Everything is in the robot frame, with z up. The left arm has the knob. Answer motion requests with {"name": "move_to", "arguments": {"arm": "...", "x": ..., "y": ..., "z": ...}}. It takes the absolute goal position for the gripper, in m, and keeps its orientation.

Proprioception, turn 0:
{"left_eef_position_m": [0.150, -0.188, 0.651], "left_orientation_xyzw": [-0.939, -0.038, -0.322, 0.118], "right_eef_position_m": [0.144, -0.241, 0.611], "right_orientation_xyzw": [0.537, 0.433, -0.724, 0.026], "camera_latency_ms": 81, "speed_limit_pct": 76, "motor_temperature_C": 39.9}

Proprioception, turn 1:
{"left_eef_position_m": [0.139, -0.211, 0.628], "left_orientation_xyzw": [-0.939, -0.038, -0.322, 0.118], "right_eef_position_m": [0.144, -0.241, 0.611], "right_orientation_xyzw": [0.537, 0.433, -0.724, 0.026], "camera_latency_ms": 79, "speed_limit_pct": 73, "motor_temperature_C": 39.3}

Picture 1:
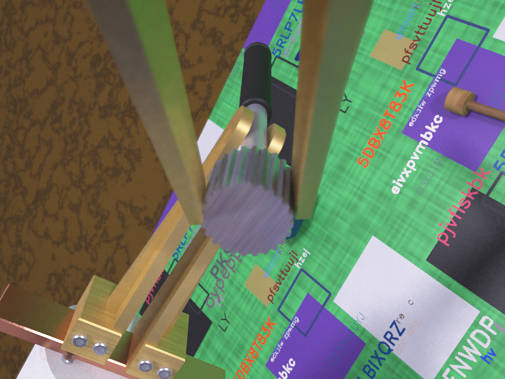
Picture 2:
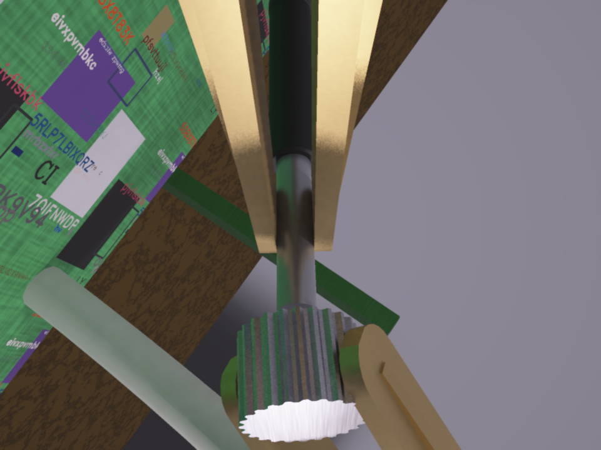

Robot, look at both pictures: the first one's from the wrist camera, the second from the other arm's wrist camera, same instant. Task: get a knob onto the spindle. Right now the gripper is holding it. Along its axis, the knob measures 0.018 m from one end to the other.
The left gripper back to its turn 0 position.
{"name": "move_to", "arguments": {"arm": "left", "x": 0.150, "y": -0.188, "z": 0.651}}
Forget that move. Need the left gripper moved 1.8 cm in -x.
{"name": "move_to", "arguments": {"arm": "left", "x": 0.121, "y": -0.211, "z": 0.628}}
